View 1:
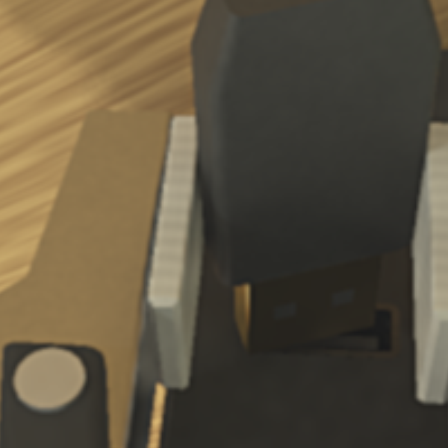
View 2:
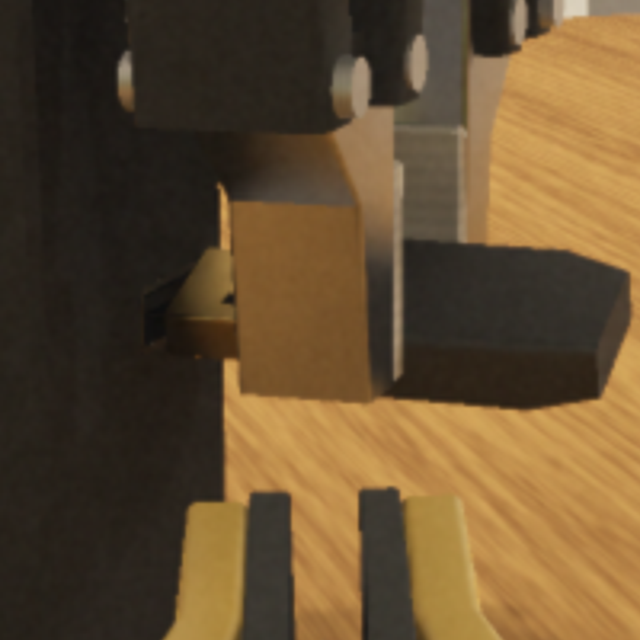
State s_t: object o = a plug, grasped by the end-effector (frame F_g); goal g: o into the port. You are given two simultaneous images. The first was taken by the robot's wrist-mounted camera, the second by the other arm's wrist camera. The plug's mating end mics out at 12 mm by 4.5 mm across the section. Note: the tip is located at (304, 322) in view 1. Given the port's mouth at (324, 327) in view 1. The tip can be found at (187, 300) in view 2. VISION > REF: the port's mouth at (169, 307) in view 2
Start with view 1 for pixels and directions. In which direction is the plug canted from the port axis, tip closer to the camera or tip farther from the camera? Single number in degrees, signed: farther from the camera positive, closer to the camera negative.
-0.8
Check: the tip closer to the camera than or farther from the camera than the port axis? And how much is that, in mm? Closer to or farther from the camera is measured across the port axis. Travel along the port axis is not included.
0.3 mm closer
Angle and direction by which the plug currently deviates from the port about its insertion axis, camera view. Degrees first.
19.5° counterclockwise
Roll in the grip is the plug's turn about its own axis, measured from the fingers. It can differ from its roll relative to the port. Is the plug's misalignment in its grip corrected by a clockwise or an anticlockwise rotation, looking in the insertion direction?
Clockwise
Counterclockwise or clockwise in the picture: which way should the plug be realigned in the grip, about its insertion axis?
clockwise
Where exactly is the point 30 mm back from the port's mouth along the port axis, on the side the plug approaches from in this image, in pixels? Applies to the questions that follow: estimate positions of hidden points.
(340, 92)
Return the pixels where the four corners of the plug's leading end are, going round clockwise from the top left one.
(234, 318), (358, 289), (375, 327), (248, 357)
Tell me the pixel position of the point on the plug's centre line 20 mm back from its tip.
(309, 174)
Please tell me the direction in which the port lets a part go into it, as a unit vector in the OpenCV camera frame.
[0.07, 0.63, 0.78]
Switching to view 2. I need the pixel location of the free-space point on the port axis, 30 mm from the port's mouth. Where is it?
(488, 328)
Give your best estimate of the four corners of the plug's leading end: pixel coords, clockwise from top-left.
(206, 246), (212, 287), (168, 356), (161, 314)
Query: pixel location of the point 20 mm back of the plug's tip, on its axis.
(396, 317)
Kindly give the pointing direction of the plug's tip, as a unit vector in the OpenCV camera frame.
[-0.94, -0.10, 0.33]
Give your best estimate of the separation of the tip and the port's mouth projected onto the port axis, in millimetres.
1.0
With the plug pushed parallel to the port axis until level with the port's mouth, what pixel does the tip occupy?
(177, 299)
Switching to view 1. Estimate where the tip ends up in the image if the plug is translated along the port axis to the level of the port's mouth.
(304, 329)
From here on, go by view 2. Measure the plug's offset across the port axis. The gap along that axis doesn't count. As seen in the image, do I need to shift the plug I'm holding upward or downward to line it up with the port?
downward
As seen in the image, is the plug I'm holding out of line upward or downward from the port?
upward
